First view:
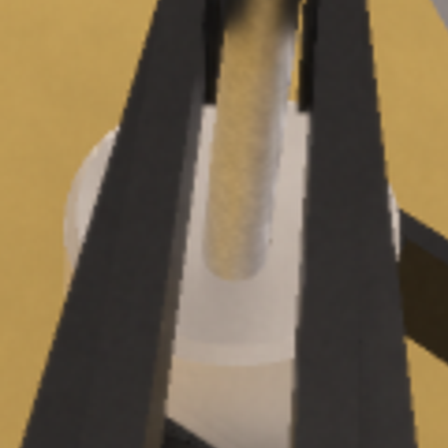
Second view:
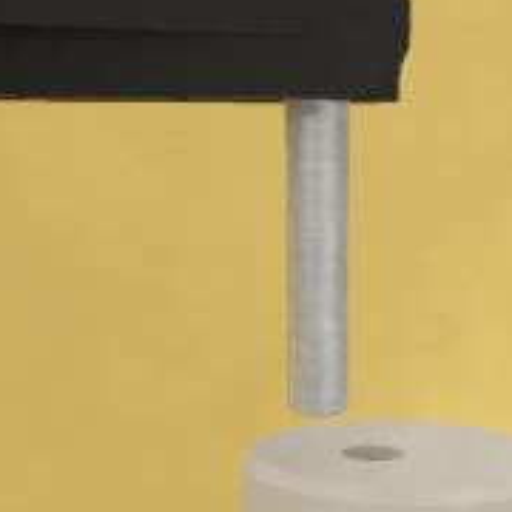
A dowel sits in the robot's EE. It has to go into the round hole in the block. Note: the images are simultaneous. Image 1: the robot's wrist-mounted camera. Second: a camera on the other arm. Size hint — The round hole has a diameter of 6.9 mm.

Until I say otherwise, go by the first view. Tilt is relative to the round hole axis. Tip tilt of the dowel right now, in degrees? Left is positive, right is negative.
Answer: +2°
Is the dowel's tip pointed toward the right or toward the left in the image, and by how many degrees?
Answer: Toward the left, 2°
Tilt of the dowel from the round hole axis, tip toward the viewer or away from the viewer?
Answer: away
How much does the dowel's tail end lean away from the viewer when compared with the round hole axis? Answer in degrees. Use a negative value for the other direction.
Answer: -2
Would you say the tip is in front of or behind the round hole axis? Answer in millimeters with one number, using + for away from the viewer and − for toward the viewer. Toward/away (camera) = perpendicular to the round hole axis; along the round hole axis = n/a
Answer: -6.2
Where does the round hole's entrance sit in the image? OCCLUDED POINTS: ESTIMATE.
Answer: [236, 235]
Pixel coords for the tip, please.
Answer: [234, 255]
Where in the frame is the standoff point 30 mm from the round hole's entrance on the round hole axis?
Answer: [249, 16]
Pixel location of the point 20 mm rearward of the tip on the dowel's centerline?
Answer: [250, 114]
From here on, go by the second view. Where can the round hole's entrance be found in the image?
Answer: [373, 453]
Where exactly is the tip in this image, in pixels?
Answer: [317, 410]
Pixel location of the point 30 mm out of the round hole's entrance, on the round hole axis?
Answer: [382, 166]
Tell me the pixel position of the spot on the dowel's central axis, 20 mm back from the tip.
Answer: [317, 218]
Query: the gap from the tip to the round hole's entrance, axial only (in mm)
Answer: 4.7
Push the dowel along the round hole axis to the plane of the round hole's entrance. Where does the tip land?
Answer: [316, 454]
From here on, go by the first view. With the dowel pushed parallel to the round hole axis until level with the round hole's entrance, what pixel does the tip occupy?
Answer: [232, 287]
